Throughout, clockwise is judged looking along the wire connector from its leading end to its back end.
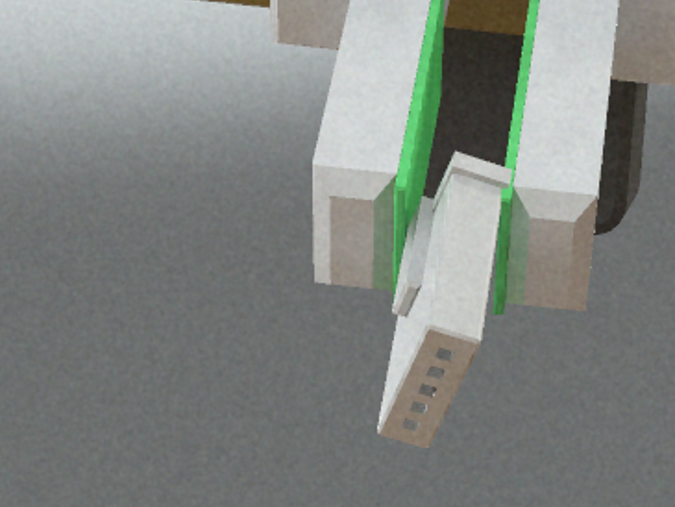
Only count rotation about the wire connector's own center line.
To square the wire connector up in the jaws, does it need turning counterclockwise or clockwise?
Counterclockwise
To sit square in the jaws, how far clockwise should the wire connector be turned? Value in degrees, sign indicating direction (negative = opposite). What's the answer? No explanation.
-16
